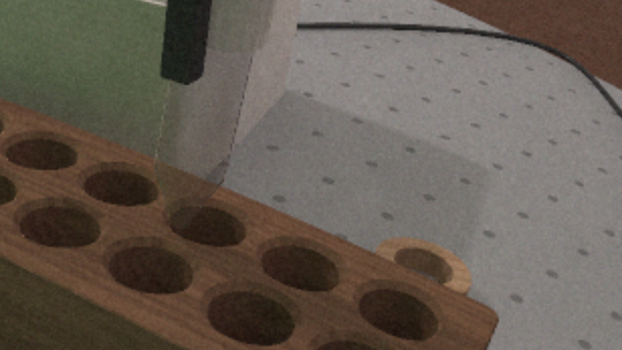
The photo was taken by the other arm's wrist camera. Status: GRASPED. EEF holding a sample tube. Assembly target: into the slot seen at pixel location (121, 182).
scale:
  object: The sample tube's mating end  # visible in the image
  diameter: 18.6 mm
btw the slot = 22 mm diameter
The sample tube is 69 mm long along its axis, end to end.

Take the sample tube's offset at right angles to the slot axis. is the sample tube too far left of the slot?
no
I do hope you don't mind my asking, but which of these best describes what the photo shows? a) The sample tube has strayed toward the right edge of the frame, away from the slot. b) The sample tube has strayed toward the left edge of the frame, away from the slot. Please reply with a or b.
a
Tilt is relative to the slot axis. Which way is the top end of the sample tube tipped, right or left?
It's tipped right.
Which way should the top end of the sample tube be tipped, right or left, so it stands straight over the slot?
It should be tipped left.
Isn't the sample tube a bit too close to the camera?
Yes
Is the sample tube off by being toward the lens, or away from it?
Toward the lens, 23.2 mm.
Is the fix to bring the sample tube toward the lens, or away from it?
Away from the lens, 23.2 mm.
